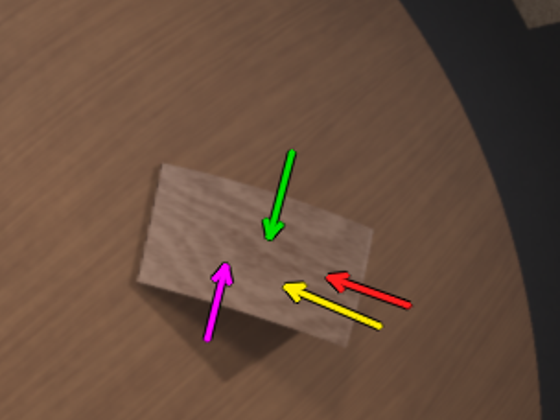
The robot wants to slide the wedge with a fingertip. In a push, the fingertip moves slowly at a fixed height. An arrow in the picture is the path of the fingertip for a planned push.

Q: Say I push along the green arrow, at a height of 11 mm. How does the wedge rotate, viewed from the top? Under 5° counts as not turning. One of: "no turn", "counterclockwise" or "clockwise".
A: counterclockwise
